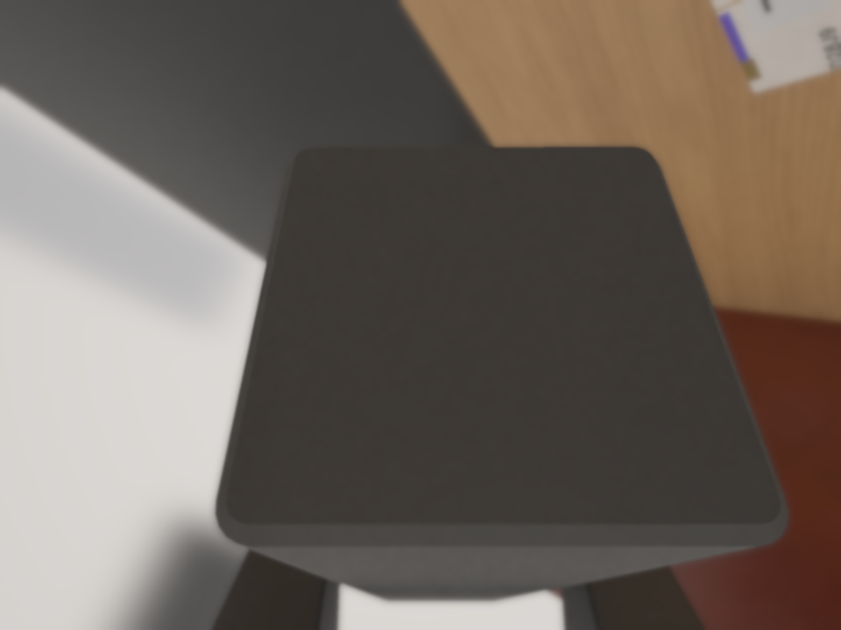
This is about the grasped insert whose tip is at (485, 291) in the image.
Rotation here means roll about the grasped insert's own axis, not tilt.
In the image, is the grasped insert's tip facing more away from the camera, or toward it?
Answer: toward
